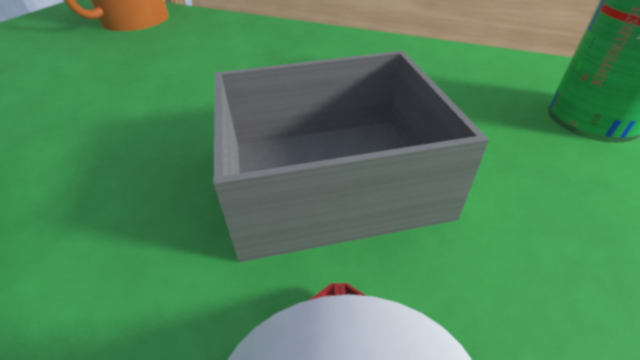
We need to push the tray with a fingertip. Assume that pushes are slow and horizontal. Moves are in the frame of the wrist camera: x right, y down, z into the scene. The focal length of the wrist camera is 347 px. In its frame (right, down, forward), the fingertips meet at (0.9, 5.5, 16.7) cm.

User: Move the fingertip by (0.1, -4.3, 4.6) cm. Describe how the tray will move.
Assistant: It slides along with almost no turn.

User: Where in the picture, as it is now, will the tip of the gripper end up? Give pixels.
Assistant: (337, 198)

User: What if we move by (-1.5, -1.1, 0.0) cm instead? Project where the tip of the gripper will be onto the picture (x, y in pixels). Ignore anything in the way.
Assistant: (307, 270)
